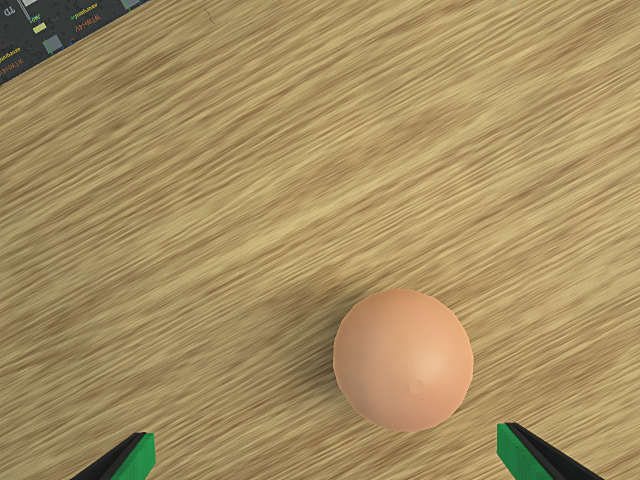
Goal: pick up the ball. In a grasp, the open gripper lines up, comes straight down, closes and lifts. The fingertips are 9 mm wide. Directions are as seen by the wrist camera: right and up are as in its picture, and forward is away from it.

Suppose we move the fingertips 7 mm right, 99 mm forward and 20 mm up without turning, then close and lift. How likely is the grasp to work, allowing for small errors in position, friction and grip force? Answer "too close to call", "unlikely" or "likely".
unlikely

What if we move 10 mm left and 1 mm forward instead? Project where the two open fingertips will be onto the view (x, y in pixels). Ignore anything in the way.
[120, 445] and [458, 436]

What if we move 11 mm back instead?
[137, 470] and [515, 460]

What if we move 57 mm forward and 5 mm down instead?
[211, 387] and [435, 381]

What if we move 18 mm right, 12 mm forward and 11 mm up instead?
[232, 390] and [539, 382]

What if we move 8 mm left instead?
[127, 448] and [467, 439]

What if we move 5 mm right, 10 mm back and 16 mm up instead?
[160, 401] and [535, 391]
